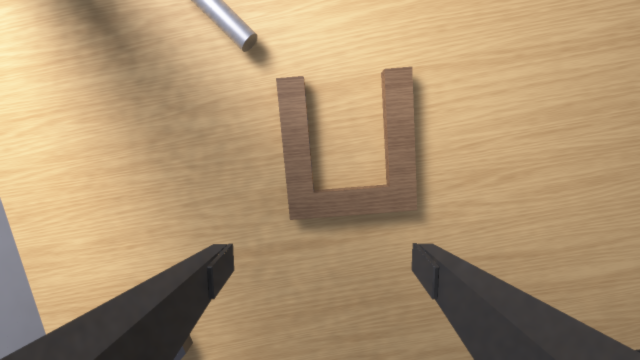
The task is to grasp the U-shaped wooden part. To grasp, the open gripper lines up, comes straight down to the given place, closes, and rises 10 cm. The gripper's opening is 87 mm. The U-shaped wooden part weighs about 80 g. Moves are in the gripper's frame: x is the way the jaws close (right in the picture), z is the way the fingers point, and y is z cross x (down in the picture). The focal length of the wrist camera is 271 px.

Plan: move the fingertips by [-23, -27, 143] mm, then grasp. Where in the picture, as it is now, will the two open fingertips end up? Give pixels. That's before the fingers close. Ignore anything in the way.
[256, 172] and [343, 172]

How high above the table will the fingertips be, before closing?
10 mm

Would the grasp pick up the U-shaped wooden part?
Yes.
